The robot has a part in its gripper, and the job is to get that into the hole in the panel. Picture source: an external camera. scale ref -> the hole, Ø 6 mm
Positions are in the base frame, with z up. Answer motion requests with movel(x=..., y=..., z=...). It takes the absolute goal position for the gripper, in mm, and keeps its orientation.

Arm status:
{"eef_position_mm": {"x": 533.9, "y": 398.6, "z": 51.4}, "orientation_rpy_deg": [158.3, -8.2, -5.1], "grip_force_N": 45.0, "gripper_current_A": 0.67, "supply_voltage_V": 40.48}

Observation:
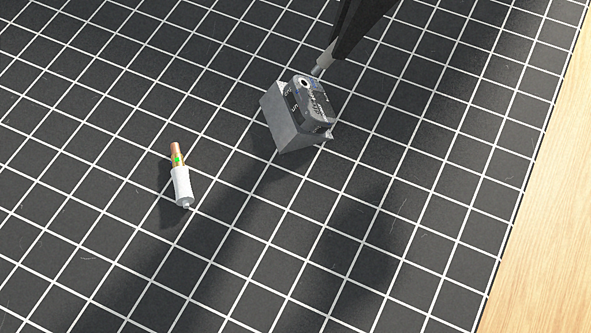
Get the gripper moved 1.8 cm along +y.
movel(x=533.9, y=416.6, z=51.4)
